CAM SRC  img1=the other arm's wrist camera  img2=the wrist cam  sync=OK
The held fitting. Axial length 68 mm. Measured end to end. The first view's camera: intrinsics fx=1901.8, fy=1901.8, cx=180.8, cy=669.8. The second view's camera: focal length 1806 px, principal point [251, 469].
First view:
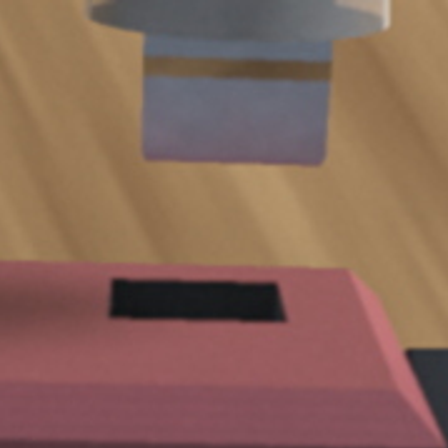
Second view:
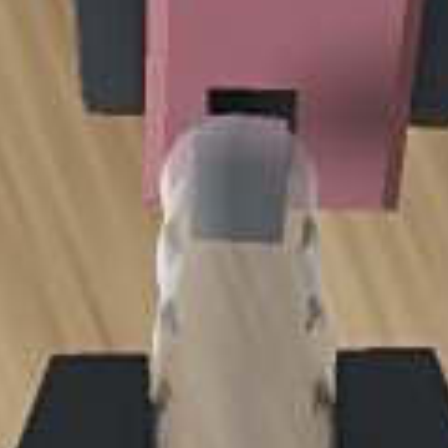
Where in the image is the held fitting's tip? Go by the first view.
[231, 145]

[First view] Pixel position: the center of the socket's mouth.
[196, 299]

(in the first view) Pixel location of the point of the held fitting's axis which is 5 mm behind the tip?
[235, 42]

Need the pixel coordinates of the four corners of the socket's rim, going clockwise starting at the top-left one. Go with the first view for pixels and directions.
[111, 278], [277, 281], [288, 323], [107, 319]

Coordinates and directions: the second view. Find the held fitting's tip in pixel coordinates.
[238, 155]

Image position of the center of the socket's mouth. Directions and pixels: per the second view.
[251, 129]

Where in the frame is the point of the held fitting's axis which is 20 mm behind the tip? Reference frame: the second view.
[240, 260]

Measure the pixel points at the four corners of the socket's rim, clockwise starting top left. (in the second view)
[208, 86], [299, 90], [292, 170], [204, 166]

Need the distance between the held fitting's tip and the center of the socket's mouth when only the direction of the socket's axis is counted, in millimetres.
8 mm

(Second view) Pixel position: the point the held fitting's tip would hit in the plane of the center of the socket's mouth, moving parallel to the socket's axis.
[237, 114]

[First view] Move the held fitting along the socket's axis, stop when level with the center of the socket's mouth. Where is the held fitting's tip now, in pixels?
[225, 307]

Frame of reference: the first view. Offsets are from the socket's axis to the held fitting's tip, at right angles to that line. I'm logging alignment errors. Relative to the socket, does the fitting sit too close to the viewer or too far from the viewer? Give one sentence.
It sits too close to the viewer.

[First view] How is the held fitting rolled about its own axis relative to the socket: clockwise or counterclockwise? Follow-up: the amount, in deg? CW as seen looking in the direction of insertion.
clockwise, 0.8°

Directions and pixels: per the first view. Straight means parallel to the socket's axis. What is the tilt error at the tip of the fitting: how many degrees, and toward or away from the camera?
2.6° away from the camera

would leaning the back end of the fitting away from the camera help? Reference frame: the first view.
yes
